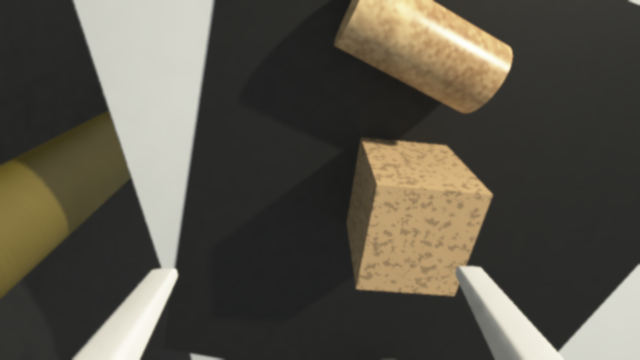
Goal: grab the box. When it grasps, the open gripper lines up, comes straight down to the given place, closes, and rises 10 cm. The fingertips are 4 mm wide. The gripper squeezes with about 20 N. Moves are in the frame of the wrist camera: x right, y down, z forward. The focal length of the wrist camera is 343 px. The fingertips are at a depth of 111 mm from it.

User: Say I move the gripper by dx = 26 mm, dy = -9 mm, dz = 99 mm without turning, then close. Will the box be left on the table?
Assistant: Yes

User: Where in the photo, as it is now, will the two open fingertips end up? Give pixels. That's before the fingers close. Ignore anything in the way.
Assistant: (287, 213) and (434, 212)

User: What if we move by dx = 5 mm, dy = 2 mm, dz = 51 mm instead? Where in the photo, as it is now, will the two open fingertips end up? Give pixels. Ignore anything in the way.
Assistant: (233, 246) and (424, 245)

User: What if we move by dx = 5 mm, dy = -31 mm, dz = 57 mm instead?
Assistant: (236, 177) and (420, 176)

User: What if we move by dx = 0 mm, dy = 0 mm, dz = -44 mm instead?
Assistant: (80, 335) and (545, 330)

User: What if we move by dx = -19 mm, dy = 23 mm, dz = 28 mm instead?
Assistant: (159, 312) and (382, 310)

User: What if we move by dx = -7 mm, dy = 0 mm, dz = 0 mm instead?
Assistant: (155, 274) and (434, 271)

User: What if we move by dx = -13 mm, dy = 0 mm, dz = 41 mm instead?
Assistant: (187, 247) and (390, 246)

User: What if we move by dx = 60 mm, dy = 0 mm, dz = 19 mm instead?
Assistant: (355, 258) and (591, 257)
